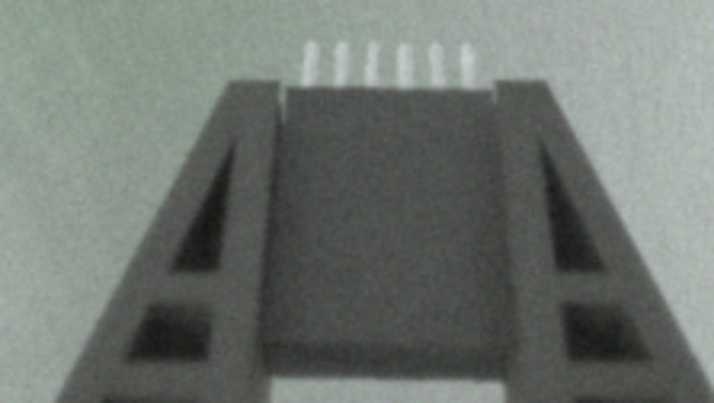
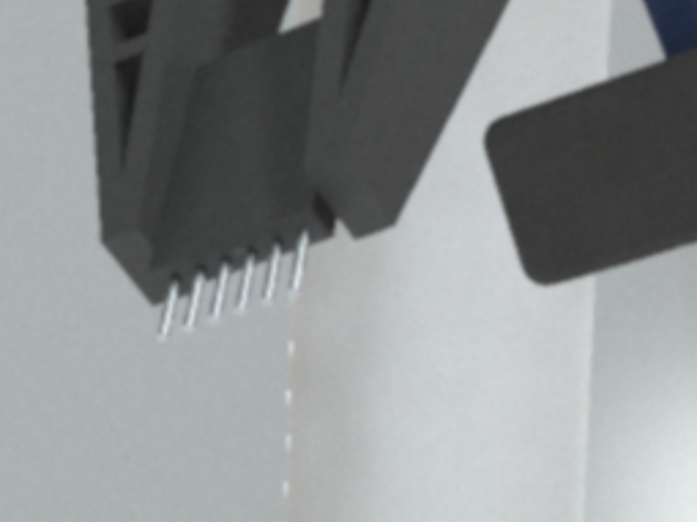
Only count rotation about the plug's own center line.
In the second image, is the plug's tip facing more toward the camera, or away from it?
Toward
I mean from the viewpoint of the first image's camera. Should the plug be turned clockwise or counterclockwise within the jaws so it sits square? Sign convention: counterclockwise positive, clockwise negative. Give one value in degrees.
0.9
